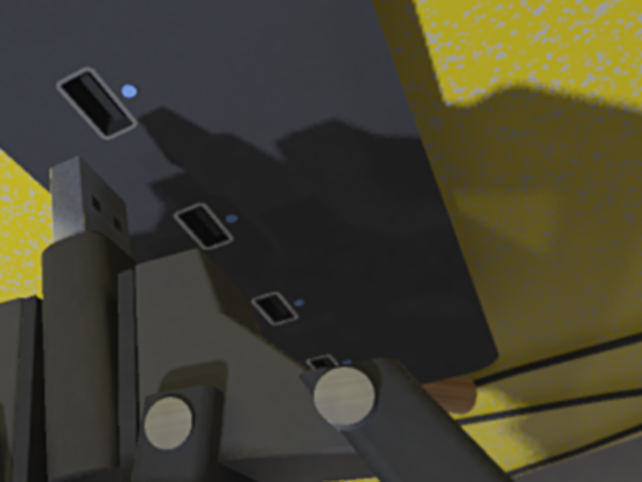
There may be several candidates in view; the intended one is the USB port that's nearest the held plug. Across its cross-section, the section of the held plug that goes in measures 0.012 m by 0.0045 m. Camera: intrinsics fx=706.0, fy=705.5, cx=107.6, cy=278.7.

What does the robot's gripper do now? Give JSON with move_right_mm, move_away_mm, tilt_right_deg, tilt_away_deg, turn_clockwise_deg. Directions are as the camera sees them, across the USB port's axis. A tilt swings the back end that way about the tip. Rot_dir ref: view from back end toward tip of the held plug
{"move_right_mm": 1.5, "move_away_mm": 2.2, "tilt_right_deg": -3, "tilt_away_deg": -2, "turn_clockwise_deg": -2}
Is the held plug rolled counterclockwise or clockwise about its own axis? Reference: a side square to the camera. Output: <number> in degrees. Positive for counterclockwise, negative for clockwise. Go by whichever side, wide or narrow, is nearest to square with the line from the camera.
29
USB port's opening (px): [97, 105]
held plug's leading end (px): [89, 185]
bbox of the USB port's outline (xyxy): [58, 69, 134, 137]
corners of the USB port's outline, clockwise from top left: [58, 85], [88, 69], [134, 124], [106, 137]
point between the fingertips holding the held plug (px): [108, 304]
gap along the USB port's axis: 17 mm
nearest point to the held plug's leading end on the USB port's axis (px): [100, 196]
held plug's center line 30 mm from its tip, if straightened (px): [92, 399]
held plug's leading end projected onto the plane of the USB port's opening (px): [87, 93]
